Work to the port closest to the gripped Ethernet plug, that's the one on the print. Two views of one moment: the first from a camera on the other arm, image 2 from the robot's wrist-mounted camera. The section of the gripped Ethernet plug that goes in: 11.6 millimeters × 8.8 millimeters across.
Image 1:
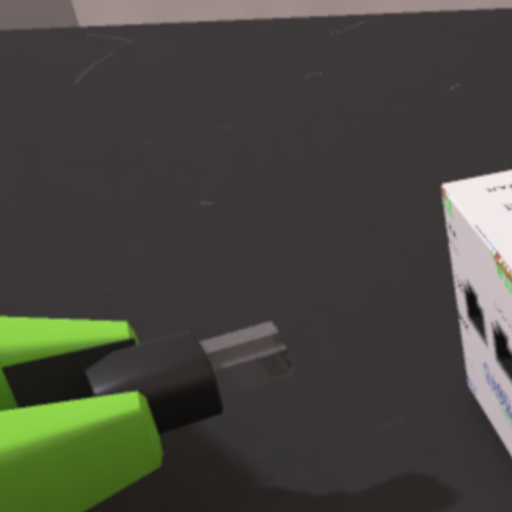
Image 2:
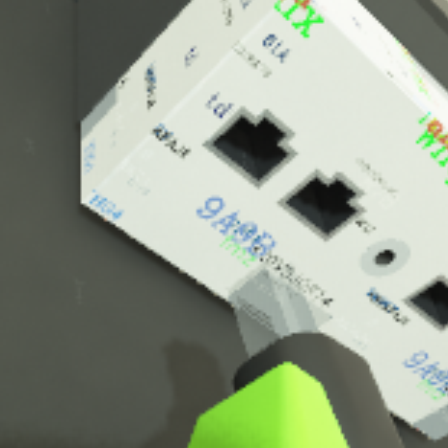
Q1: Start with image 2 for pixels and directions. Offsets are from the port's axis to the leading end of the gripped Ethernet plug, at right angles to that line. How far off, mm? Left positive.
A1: 1.9 mm

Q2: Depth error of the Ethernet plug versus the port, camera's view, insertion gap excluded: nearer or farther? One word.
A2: nearer

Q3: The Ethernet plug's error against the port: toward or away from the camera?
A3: Toward

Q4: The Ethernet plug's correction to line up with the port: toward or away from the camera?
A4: Away

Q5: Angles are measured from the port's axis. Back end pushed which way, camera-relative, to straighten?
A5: Toward the camera.

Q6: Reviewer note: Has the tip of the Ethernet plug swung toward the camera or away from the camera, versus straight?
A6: The tip has swung 7° toward the camera.

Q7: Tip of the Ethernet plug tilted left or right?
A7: Left

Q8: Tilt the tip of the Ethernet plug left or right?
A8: Right
